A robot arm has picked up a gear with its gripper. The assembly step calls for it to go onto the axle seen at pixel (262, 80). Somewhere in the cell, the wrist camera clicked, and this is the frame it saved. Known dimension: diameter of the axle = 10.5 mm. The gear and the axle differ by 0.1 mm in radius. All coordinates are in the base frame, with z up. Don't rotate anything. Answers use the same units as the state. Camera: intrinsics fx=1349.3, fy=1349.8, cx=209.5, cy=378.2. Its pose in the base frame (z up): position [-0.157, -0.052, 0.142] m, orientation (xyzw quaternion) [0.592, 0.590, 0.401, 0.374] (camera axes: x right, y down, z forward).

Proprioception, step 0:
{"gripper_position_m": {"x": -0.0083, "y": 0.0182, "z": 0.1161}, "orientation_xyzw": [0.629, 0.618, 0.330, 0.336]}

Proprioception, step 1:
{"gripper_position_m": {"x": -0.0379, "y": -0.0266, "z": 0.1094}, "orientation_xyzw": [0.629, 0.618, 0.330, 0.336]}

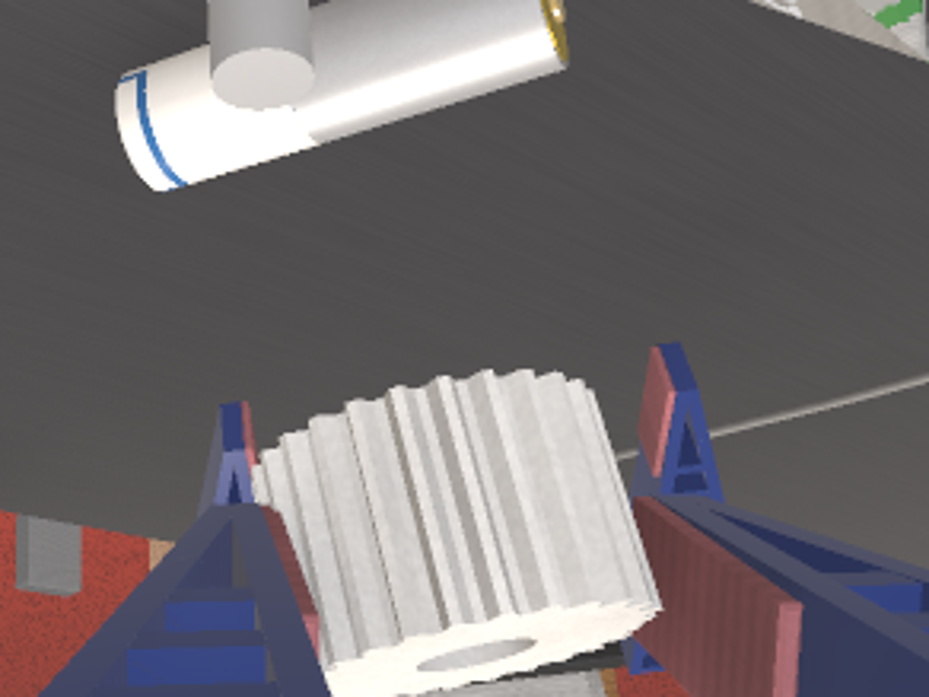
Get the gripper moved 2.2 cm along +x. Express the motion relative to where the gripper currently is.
{"x": 0.0220, "y": 0.0000, "z": 0.0000}
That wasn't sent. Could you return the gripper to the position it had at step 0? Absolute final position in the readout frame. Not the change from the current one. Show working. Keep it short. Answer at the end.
Now at {"x": -0.0379, "y": -0.0266, "z": 0.1094}
Move by {"x": 0.0296, "y": 0.0448, "z": 0.0067}
x: -0.0379 + 0.0296 = -0.0083
y: -0.0266 + 0.0448 = 0.0182
z: 0.1094 + 0.0067 = 0.1161
So: {"x": -0.0083, "y": 0.0182, "z": 0.1161}
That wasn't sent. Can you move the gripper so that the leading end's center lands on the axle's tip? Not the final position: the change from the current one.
{"x": -0.0047, "y": -0.0132, "z": -0.0380}
